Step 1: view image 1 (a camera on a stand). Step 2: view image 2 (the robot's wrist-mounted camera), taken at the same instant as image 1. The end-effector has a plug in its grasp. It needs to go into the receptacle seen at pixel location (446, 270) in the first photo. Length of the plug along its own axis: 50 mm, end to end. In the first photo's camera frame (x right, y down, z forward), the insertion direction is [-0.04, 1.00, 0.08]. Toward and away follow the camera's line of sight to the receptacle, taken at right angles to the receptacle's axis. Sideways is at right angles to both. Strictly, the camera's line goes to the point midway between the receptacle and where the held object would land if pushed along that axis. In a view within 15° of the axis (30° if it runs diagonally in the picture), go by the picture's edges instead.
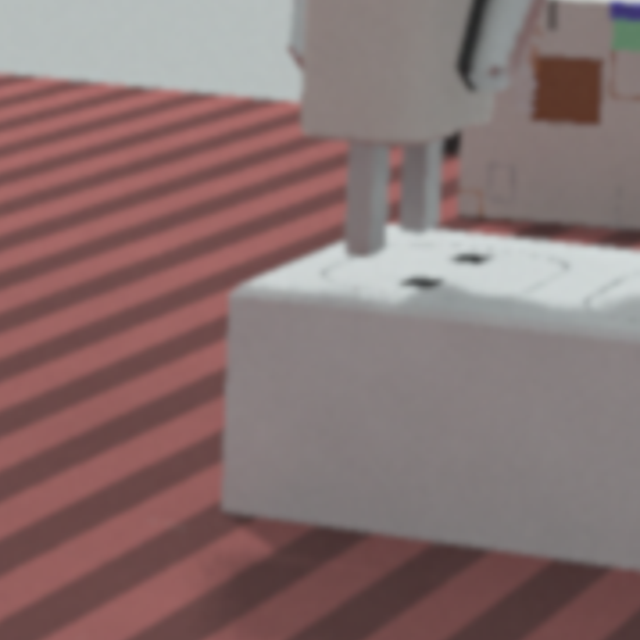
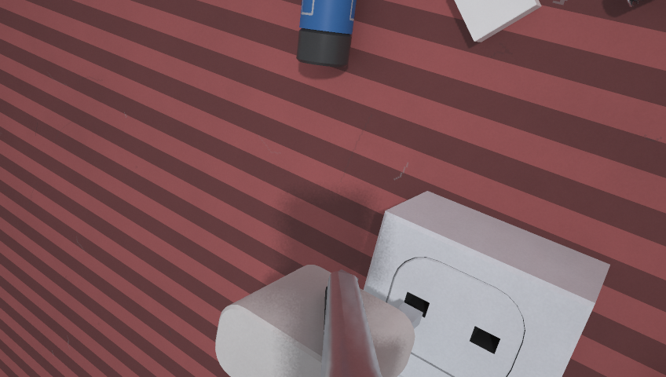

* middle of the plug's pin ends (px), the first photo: (392, 241)
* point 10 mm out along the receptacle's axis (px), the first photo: (449, 205)
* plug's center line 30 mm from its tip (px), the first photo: (401, 41)
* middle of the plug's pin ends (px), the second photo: (379, 295)
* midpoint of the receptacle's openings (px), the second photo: (449, 321)
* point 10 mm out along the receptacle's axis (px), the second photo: (436, 335)
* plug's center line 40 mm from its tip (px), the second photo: (301, 353)
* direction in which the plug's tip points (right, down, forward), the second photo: [0.54, -0.19, 0.82]
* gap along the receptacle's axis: 7.5 mm
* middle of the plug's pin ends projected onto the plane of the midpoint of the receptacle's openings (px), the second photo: (391, 286)
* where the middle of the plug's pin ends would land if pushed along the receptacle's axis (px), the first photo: (390, 291)
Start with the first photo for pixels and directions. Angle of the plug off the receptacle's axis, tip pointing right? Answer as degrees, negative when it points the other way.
-0.2
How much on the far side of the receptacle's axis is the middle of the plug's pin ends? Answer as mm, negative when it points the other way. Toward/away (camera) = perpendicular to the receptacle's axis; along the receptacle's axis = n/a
-18.5
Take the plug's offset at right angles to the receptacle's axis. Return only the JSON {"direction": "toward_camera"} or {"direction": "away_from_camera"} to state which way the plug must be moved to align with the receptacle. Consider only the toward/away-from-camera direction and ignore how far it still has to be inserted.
{"direction": "away_from_camera"}
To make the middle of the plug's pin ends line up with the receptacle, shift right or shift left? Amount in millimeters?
right, 8.4 mm
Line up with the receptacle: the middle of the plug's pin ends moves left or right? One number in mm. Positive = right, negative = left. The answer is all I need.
8.4
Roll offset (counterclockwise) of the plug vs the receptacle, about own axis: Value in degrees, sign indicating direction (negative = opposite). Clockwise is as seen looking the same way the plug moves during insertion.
-0.5
